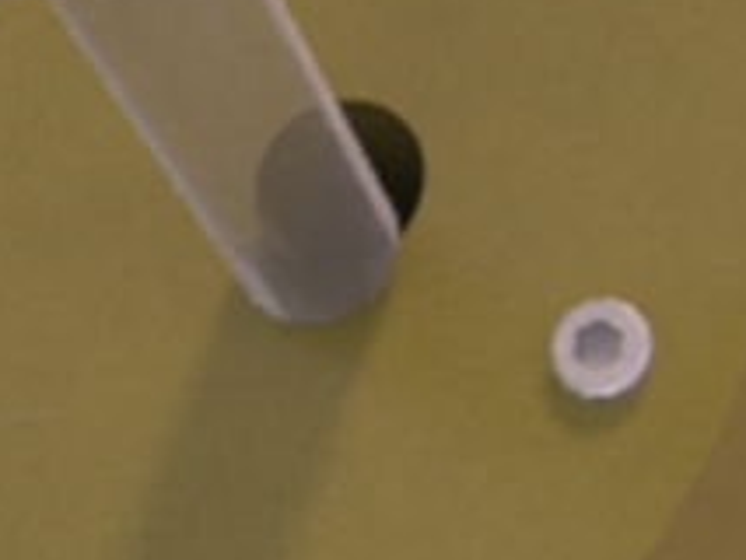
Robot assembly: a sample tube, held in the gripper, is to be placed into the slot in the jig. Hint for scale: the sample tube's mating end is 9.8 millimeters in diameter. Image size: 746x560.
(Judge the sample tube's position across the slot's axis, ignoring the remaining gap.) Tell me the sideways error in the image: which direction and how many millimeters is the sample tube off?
Left, 1.1 mm
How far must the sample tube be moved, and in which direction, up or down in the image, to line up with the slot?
4.4 mm up
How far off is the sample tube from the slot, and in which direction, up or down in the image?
4.4 mm down
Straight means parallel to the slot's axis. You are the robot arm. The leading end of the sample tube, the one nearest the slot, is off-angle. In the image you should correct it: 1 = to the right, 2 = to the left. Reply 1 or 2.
1
